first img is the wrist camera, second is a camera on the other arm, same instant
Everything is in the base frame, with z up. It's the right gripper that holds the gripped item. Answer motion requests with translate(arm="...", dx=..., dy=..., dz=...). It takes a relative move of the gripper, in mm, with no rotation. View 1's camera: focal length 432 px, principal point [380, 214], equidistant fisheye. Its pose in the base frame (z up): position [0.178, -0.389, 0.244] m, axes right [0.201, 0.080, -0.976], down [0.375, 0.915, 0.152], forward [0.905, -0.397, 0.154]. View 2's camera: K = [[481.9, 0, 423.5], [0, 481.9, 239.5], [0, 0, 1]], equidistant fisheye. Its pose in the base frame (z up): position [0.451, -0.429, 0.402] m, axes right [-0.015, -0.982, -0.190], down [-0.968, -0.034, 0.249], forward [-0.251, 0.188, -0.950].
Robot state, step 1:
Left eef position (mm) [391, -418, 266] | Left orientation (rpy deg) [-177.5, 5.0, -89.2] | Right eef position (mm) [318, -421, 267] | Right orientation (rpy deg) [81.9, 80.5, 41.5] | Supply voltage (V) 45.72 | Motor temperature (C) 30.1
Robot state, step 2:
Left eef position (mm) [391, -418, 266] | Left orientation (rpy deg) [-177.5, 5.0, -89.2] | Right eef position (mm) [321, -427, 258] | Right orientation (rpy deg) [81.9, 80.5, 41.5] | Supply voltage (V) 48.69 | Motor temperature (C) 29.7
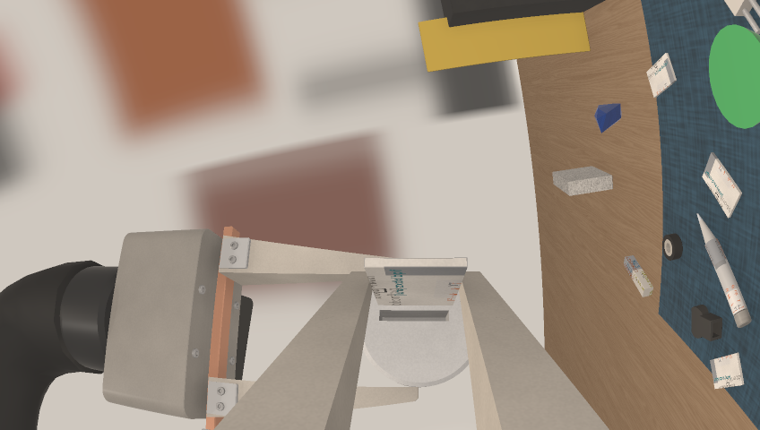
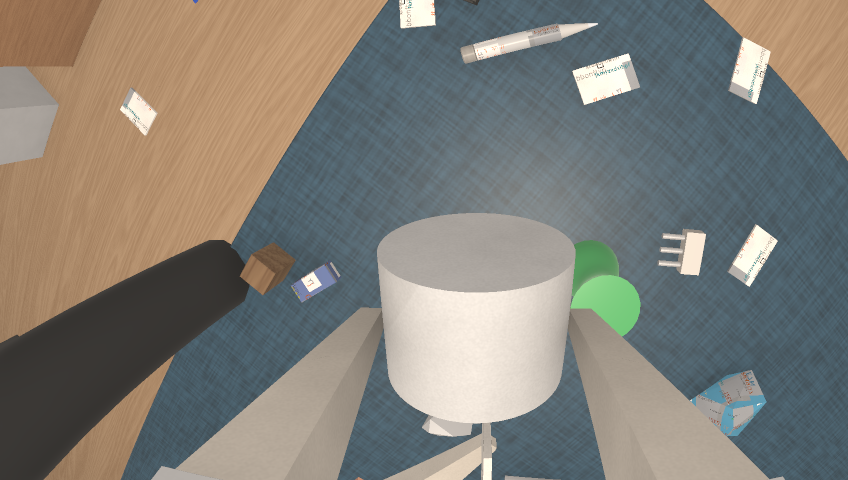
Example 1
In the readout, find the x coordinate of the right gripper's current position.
321 mm
